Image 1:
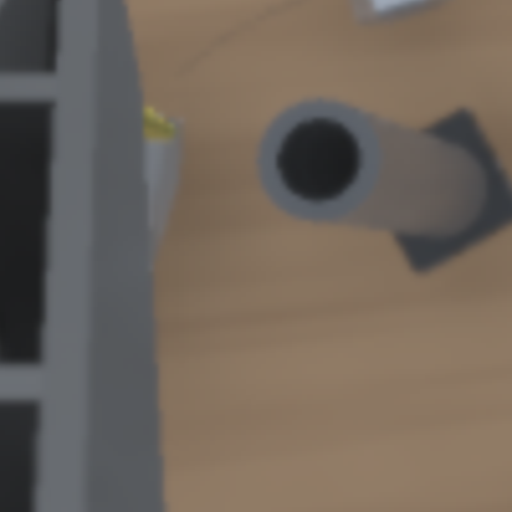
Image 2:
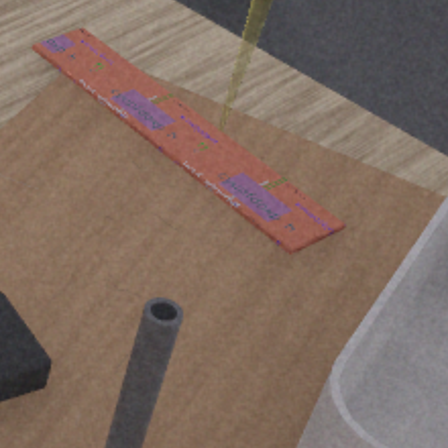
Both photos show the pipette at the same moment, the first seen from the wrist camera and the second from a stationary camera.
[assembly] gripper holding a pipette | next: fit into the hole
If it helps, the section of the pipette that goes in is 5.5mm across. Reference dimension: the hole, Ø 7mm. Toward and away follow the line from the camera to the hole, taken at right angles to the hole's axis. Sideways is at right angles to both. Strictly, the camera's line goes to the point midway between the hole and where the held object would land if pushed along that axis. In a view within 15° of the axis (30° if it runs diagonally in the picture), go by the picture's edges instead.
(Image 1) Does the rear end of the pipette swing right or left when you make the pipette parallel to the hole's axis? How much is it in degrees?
Left, 3°

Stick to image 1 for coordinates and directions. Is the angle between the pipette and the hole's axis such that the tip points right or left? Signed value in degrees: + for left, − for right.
3

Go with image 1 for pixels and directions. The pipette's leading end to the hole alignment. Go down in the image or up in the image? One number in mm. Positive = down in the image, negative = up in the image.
-0.6

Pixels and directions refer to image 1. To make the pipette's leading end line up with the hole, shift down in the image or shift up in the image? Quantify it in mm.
Up, 0.6 mm

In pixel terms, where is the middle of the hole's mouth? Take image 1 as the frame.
(319, 159)

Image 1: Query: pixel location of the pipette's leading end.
(167, 132)

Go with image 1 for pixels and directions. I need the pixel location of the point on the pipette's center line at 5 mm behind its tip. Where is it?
(156, 128)

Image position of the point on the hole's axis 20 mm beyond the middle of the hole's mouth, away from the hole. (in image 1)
(278, 149)

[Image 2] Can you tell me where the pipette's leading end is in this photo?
(220, 130)

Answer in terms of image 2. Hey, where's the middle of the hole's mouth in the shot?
(163, 311)

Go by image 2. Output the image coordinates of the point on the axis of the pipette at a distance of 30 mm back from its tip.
(257, 17)

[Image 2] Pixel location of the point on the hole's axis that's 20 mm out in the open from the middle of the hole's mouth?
(180, 256)

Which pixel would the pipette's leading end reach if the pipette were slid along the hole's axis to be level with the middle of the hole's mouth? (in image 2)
(164, 313)

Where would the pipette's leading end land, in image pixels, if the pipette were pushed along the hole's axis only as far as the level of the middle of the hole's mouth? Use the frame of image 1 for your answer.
(314, 166)

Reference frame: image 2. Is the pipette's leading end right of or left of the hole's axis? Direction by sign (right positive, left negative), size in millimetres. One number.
0.4

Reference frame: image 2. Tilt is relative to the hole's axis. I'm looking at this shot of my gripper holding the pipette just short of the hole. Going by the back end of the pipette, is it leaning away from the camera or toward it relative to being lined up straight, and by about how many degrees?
Away from the camera, 3°
